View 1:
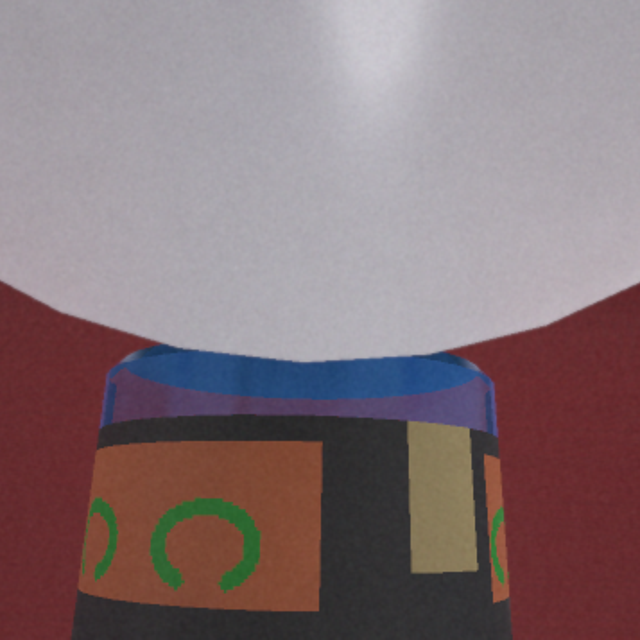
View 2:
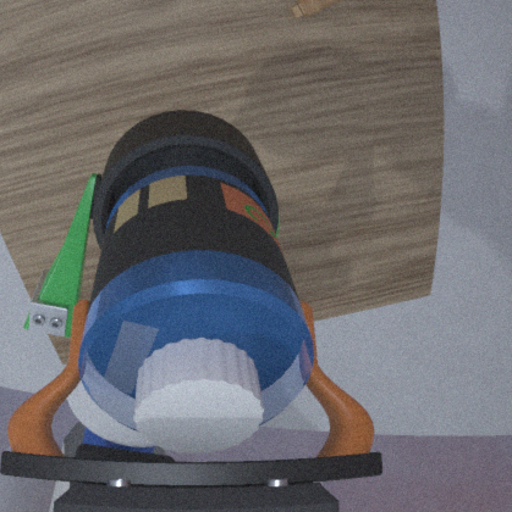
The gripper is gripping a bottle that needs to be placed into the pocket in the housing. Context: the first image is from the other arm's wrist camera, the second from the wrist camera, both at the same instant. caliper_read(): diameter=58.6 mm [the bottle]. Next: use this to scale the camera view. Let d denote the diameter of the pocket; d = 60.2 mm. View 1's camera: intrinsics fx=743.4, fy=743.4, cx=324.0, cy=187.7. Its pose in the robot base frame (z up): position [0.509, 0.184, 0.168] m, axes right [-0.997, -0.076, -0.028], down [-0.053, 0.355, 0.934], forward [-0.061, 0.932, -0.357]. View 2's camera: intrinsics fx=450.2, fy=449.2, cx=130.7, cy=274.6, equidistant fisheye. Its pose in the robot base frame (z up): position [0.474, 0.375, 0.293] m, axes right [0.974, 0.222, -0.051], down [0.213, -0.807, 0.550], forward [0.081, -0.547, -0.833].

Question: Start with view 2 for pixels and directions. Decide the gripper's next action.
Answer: It's lined up and straight, so push it straight in.

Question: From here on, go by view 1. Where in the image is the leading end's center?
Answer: x=301, y=374

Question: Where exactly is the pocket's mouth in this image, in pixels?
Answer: x=305, y=301

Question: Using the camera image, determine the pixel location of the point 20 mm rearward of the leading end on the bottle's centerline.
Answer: x=297, y=513

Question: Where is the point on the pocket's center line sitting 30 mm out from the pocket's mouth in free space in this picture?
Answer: x=300, y=501

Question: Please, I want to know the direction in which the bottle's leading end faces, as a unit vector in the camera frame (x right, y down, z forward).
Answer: [0.02, -0.91, 0.40]

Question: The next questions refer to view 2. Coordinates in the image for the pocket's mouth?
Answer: x=186, y=224

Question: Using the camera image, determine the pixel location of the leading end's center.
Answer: x=188, y=240

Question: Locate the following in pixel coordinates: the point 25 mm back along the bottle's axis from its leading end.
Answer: x=191, y=282

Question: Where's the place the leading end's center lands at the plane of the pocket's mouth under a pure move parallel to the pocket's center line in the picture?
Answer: x=187, y=224

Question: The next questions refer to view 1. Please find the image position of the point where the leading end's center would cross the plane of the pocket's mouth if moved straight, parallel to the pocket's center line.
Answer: x=303, y=301
